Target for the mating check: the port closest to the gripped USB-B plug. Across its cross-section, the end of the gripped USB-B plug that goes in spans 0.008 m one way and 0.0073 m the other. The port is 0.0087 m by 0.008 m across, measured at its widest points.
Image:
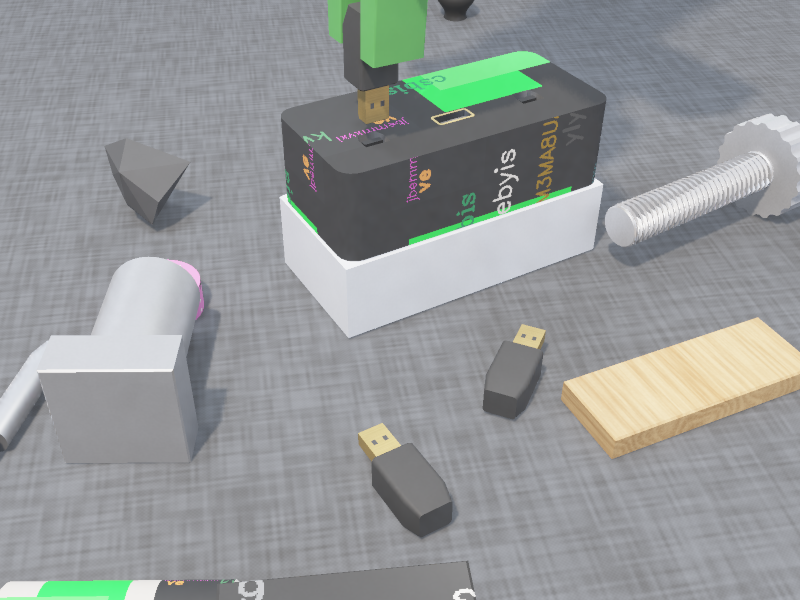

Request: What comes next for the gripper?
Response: It's lined up and straight, so push it straight in.

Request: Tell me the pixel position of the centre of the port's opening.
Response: [372, 138]

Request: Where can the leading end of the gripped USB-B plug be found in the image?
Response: [371, 117]

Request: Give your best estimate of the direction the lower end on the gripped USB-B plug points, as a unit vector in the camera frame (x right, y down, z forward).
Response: [-0.01, 0.79, 0.61]

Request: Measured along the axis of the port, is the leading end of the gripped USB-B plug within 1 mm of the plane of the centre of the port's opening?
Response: no

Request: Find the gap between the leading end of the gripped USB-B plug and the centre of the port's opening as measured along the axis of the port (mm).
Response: 7.3 mm

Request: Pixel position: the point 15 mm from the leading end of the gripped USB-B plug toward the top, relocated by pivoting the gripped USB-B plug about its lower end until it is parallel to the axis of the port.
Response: [371, 71]

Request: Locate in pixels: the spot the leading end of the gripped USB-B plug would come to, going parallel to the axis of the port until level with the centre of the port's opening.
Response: [372, 138]
